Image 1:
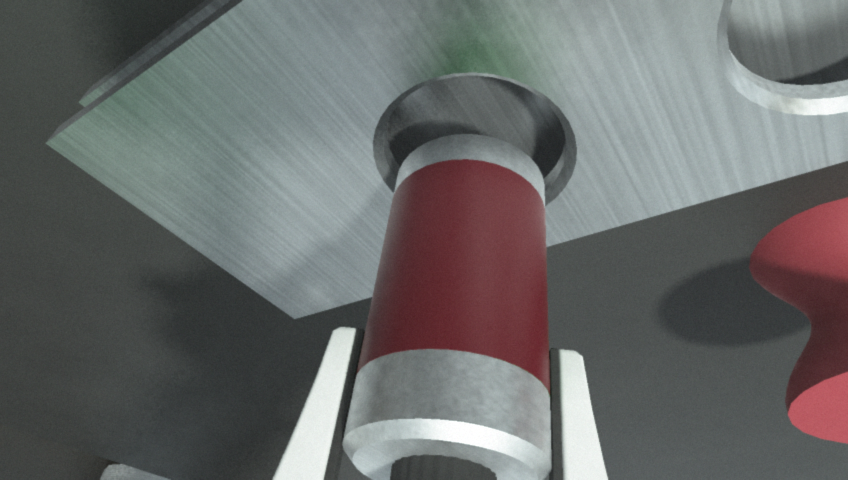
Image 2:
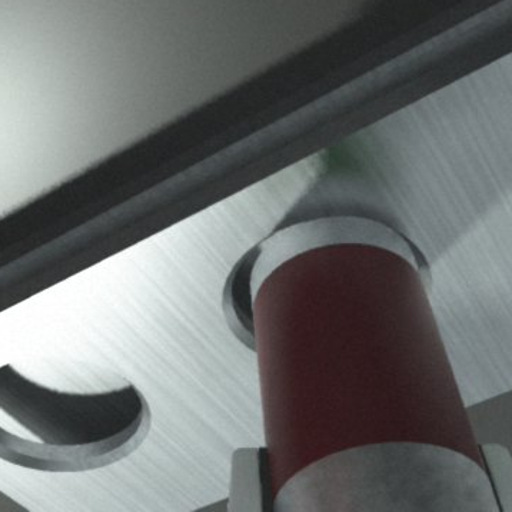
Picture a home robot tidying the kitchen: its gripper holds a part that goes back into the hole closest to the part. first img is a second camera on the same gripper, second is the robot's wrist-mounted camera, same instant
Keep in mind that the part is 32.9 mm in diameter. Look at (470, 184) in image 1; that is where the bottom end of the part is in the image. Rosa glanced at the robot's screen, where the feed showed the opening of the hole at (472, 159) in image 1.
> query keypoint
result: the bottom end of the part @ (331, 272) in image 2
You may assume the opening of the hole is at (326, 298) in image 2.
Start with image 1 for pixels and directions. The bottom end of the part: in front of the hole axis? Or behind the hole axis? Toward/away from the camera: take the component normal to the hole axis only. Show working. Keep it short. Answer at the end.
Image 1: leading end at (470, 184), hole at (472, 159)
Image 2: leading end at (331, 272), hole at (326, 298)
Let g be the gap along the axis, d the offset away from image 1's camera, and s the offset to the right in image 1
s ≈ -0.1 mm
In image 1 it looks 5.7 mm out along the axis: 0.68 g + 0.73 d = 5.7
In image 2 it looks -4.9 mm out along the axis: 0.73 g - 0.66 d - 0.16 s = -4.9
Solving: g = 0.2 mm, d = 7.6 mm
Answer: Behind
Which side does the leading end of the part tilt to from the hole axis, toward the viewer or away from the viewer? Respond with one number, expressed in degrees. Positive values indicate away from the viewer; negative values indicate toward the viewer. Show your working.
Leading end at (470, 184)
50 mm back along its center line: (451, 393)
If it were straight, that would be at (451, 393)
The difference has a component of 0.0 px away from the viewer
At about 2.45 px/mm, that's 0.0 / 2.45 = 0.0 mm
Its tail end leans asin(0.0 / 50) = 0° that way
Answer: 0
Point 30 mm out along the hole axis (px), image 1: (462, 272)
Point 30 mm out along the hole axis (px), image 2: (351, 421)
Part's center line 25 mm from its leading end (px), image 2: (352, 372)
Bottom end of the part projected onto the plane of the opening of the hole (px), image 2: (331, 271)
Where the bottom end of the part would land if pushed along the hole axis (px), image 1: (470, 184)
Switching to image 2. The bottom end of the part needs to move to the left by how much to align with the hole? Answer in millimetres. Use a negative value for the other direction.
1.9
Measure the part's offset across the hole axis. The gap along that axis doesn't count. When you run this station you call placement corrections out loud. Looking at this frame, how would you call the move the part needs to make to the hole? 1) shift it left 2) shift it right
1
